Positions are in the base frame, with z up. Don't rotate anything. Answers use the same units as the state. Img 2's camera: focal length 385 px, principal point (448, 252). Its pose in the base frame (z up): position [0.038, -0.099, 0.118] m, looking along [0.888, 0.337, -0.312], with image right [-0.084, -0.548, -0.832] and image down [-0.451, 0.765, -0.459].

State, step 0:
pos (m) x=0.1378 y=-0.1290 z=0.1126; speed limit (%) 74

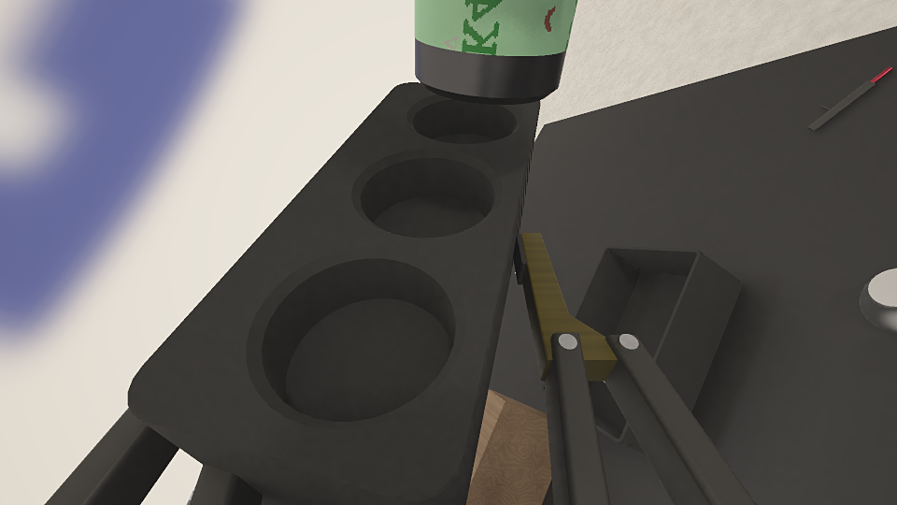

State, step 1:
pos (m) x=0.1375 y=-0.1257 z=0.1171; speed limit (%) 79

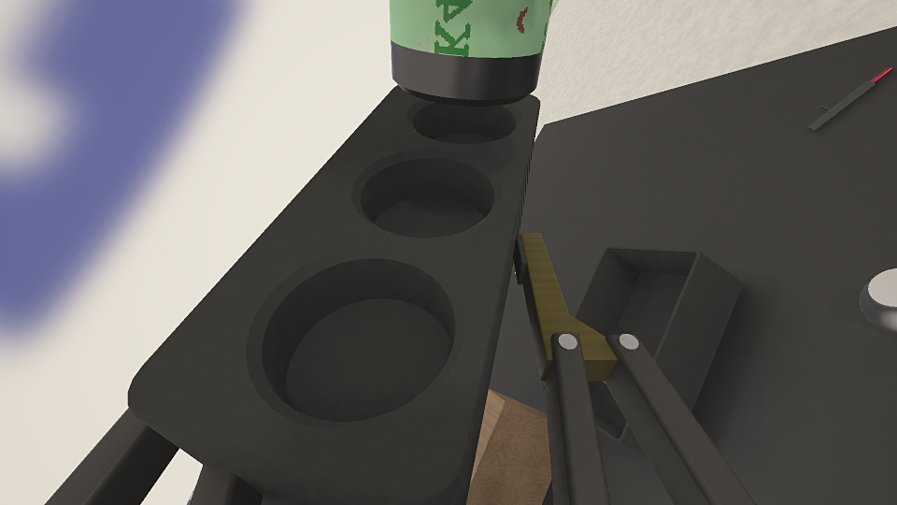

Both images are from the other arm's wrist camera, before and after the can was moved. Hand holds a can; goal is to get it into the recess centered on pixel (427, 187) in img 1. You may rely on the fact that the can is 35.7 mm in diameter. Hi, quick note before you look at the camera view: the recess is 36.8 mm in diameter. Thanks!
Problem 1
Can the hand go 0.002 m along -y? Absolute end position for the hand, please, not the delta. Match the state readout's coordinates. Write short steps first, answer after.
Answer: Now at x=0.1375 y=-0.1257 z=0.1171
Move by x=0.0000 y=-0.0020 z=0.0000
x: 0.1375 + 0.0000 = 0.1375
y: -0.1257 - 0.0020 = -0.1277
z: 0.1171 + 0.0000 = 0.1171
Final answer: x=0.1375 y=-0.1277 z=0.1171
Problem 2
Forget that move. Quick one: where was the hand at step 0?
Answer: x=0.1378 y=-0.1290 z=0.1126
